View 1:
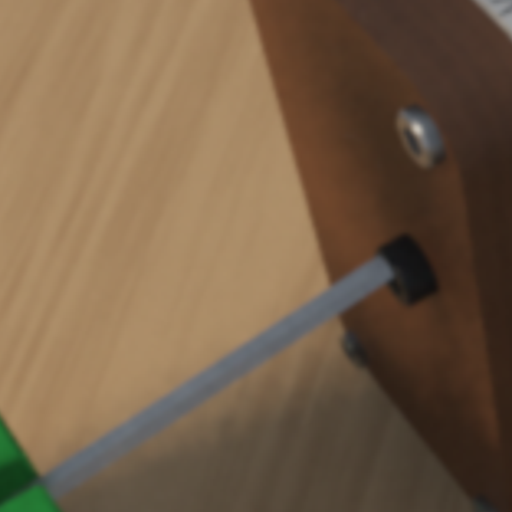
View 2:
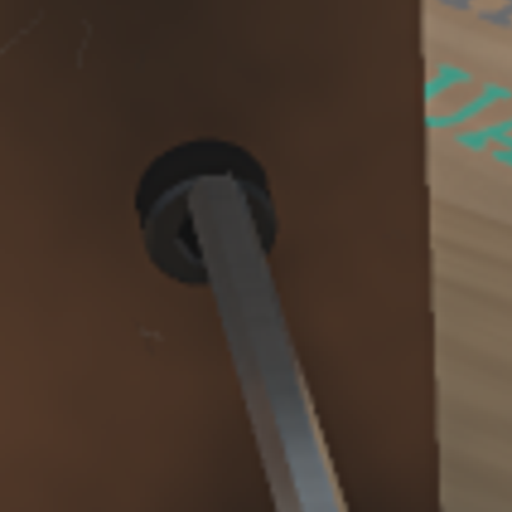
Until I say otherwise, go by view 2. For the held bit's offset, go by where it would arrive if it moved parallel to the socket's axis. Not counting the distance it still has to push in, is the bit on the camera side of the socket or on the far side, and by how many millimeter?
On the camera side, 3.0 mm.
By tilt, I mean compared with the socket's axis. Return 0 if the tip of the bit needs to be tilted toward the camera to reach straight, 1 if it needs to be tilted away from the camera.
1
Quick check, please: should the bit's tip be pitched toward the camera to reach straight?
No
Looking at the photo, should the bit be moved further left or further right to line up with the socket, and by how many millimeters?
Further left, 0.7 mm
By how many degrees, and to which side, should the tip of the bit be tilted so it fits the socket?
2° to the right
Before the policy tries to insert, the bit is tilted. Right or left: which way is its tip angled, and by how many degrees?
Left, 2 degrees
